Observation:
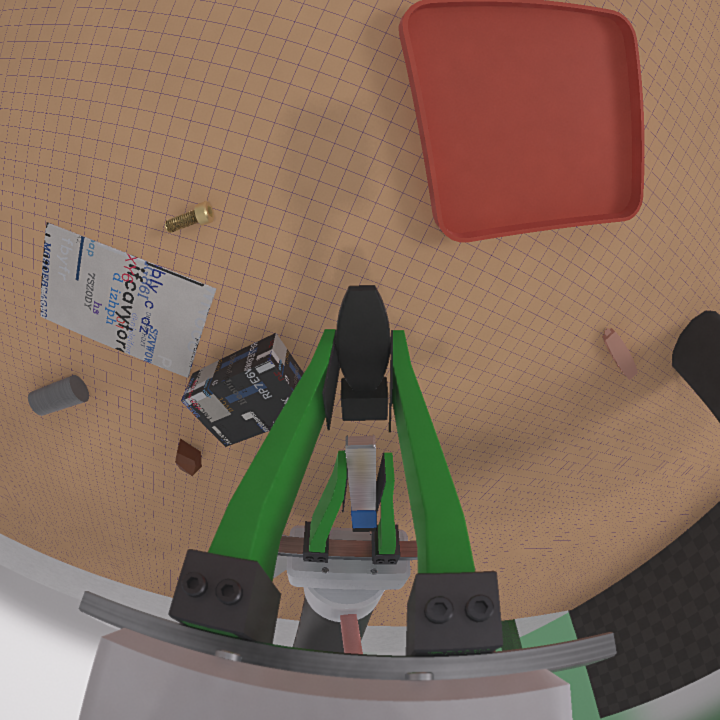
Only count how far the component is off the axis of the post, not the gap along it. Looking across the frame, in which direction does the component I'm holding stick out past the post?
To the right.
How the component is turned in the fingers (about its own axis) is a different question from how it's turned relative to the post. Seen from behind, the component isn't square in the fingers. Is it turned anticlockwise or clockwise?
anticlockwise
